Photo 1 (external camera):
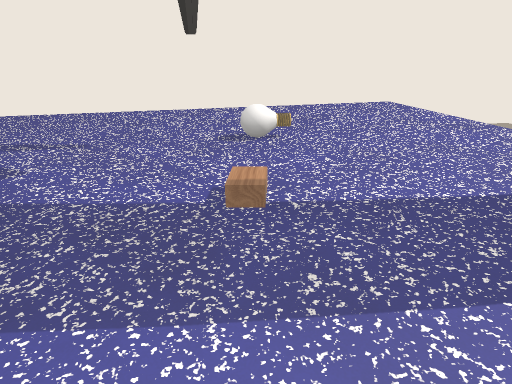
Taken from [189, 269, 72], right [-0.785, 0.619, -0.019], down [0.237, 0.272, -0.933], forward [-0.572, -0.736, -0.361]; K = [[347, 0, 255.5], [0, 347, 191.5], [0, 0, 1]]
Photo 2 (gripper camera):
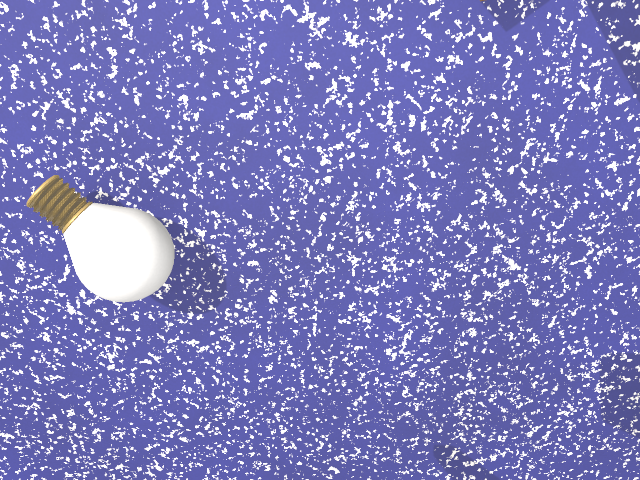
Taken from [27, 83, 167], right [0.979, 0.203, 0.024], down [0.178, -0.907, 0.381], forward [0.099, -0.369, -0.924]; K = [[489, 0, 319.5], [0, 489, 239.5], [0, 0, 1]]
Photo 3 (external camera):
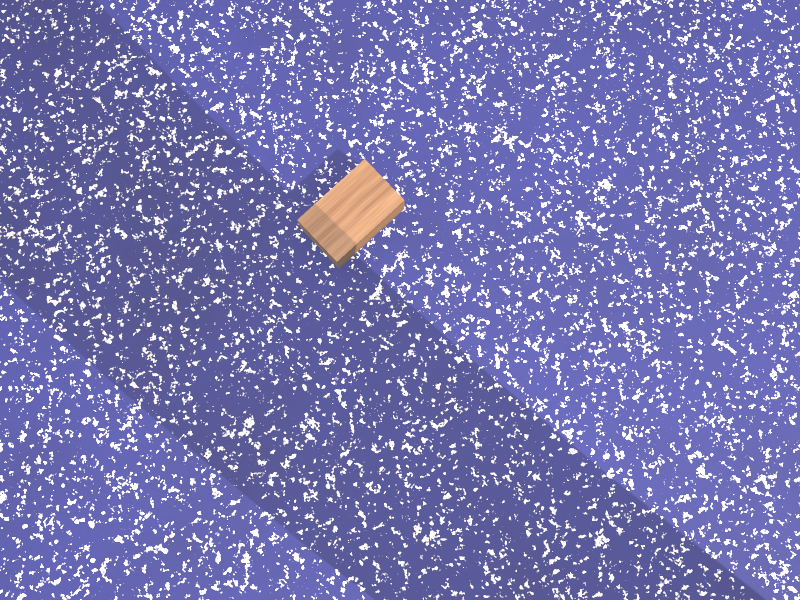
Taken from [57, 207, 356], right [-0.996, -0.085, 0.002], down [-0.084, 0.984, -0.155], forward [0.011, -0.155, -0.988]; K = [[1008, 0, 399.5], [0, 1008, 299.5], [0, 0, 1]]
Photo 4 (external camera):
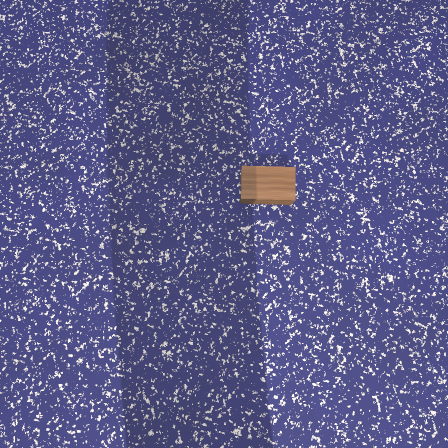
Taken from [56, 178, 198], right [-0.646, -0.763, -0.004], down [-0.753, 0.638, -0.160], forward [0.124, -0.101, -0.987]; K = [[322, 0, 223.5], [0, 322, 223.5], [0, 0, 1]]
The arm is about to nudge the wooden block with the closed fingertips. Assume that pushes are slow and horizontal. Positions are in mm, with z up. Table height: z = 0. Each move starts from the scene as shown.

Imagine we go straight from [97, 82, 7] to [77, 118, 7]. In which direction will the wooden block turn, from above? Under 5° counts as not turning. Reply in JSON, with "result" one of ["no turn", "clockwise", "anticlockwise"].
{"result": "clockwise"}

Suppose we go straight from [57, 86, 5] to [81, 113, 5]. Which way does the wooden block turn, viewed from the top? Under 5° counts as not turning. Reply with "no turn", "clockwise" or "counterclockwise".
counterclockwise

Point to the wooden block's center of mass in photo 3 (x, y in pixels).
[351, 214]

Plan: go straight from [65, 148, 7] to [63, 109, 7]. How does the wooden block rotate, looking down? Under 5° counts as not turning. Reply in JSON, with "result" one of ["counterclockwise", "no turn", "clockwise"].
{"result": "counterclockwise"}

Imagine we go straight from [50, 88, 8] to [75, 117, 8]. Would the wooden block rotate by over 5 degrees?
No.

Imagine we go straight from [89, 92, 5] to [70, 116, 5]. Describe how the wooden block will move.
It slides, and turns clockwise by about 35° (seen from above).
